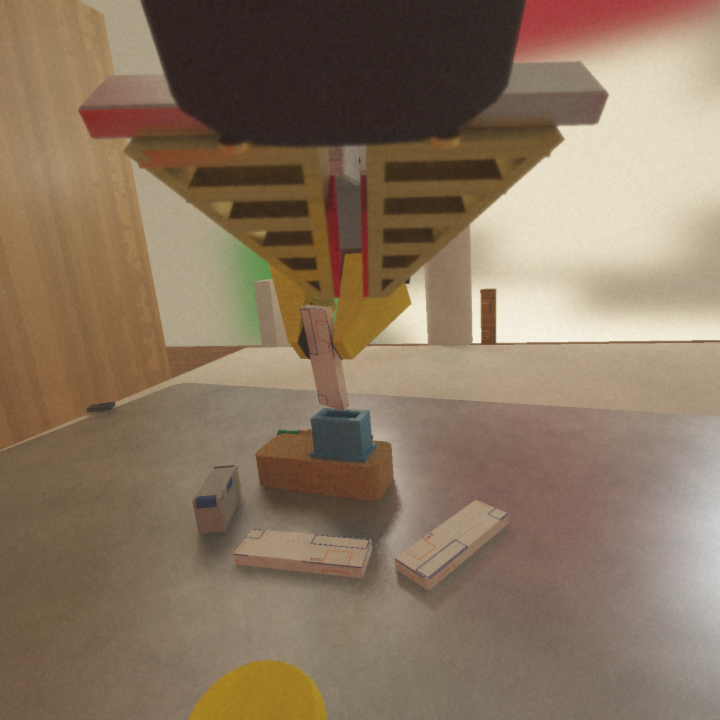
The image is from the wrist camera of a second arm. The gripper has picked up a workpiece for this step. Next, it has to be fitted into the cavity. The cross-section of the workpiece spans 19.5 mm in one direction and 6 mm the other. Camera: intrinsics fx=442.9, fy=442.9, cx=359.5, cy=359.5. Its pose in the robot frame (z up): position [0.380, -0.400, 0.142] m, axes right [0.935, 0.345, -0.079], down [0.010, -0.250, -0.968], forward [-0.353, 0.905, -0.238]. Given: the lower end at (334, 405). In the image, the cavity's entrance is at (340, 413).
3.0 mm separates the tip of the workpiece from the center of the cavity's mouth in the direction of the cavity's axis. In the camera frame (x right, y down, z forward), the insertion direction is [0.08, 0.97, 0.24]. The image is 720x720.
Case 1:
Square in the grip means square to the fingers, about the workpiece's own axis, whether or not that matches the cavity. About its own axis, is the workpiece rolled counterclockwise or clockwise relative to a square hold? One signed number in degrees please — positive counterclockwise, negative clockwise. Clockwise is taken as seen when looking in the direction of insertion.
-18.3

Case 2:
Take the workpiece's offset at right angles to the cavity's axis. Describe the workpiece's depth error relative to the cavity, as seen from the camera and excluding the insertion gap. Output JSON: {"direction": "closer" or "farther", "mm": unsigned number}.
{"direction": "farther", "mm": 8.0}

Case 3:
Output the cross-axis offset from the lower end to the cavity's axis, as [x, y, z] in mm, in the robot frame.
[6.2, -5.9, 0.0]

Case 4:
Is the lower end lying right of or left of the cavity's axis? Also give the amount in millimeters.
left, 3.2 mm

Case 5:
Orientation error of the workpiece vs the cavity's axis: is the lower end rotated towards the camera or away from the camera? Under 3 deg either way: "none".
away

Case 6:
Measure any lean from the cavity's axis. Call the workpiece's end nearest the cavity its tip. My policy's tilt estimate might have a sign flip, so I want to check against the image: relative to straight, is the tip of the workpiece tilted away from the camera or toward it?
The tip is tilted away from the camera.

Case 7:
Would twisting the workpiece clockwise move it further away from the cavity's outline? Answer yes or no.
Yes

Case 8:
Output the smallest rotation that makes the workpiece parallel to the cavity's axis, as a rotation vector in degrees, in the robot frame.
[-11, 0, 0]

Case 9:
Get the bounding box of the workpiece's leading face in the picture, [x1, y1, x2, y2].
[319, 400, 349, 411]

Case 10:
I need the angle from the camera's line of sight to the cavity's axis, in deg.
69.5 deg

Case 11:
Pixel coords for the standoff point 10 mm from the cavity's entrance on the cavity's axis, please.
(338, 398)

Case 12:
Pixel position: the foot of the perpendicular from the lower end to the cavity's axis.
(339, 409)

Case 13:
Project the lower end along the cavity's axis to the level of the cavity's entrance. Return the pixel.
(334, 410)
